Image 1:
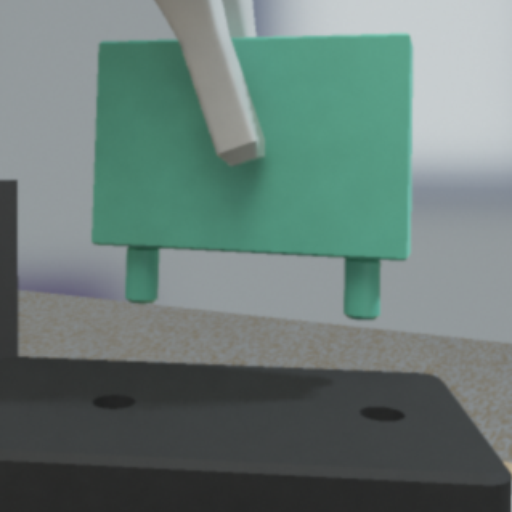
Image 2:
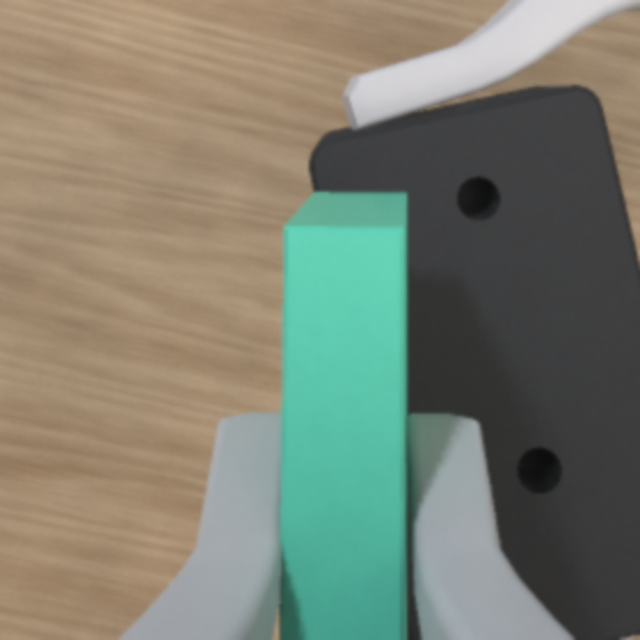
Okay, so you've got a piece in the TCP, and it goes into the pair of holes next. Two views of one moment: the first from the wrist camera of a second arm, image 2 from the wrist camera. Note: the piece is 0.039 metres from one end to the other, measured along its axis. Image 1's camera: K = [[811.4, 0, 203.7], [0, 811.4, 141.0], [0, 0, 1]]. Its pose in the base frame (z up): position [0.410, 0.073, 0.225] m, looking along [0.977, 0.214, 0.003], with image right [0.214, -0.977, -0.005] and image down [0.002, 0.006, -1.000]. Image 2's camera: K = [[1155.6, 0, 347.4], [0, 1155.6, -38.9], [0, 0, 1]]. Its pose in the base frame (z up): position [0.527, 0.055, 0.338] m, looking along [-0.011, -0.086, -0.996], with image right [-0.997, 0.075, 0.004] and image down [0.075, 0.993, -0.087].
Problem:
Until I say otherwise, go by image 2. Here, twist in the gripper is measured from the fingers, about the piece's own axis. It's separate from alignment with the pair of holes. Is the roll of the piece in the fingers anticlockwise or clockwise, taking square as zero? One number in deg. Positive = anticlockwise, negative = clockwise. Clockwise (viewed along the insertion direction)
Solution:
0

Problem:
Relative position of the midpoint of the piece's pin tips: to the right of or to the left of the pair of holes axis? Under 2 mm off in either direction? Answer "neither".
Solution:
Left

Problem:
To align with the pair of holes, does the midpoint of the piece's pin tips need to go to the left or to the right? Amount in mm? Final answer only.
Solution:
17.9 mm right

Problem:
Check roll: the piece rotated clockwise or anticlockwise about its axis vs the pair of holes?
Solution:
Clockwise

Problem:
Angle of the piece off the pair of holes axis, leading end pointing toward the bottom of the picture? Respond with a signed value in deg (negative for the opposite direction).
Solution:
0

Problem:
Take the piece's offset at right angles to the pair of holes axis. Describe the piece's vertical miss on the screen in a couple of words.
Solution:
Too far down

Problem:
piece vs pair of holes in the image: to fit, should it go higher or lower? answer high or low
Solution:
high
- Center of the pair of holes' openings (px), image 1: [246, 407]
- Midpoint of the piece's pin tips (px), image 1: [247, 309]
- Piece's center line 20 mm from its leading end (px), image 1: [250, 173]
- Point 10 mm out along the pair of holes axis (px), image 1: [247, 326]
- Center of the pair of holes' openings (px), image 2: [508, 332]
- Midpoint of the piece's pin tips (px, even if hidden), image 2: [363, 387]
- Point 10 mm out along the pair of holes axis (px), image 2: [520, 351]
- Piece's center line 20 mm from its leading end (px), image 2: [354, 441]
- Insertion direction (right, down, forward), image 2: [0.00, 0.11, 0.99]
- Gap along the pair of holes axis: 8.3 mm
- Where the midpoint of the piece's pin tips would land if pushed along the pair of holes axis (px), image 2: [362, 370]
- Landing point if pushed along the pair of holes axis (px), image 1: [245, 366]

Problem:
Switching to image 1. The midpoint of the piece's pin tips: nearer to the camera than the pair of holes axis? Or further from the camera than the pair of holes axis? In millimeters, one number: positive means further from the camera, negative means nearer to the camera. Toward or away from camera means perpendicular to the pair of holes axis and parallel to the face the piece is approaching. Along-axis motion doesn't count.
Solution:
+18.4

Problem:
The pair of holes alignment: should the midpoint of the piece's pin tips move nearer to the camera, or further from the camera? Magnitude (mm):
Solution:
18.4 mm nearer
